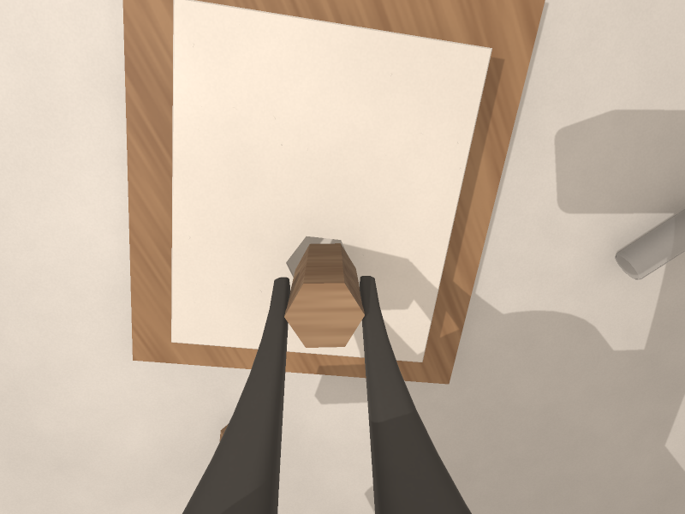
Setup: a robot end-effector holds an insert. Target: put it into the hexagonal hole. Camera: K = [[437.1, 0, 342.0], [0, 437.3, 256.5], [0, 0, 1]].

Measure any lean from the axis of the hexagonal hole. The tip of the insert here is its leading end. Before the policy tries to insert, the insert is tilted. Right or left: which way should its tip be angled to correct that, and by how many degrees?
Left, 2 degrees
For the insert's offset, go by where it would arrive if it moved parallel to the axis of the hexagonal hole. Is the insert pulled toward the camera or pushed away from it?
pushed
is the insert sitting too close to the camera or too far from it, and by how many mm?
too far from the camera, 0.8 mm
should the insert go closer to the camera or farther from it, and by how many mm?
closer to the camera, 0.8 mm
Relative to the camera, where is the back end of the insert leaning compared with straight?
Toward the camera
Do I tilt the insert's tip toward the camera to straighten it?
Yes.
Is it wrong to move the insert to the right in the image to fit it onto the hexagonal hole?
Yes
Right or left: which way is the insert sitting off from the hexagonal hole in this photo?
right
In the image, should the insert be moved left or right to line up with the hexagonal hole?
Left
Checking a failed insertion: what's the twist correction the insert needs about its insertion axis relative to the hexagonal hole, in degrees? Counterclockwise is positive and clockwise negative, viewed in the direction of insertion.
-8°
